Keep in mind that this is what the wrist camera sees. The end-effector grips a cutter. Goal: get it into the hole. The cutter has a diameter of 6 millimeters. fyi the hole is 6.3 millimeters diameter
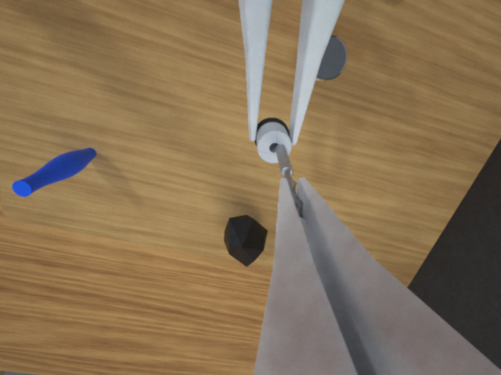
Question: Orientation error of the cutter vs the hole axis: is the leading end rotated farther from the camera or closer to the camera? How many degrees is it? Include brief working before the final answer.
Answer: If it were straight, the cutter would be seen about 23° from end-on
It's seen about 25° from end-on
Its back end leans 25 - 23 = 2° farther from the camera, so its leading end points closer to the camera
So: closer, 2°

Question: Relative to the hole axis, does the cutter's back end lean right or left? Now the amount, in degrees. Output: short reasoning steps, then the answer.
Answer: Leading end at [280, 148]
50 mm back along its center line: [293, 196]
If it were straight, that would be at [294, 194]
The difference has a component of 1.3 px left
At about 2.43 px/mm, that's 1.3 / 2.43 = 0.5 mm
Its back end leans asin(0.5 / 50) = 1° that way, so its leading end points right
So: left, 1°

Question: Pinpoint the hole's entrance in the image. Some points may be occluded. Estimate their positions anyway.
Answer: [274, 147]

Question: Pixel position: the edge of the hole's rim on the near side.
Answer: [273, 143]

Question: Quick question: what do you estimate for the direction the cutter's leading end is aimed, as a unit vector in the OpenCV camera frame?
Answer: [-0.02, -0.53, 0.85]

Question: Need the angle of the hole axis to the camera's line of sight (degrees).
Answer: 23°

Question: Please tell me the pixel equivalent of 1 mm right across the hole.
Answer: 1.7

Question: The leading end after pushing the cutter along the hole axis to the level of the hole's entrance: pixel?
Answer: [280, 147]
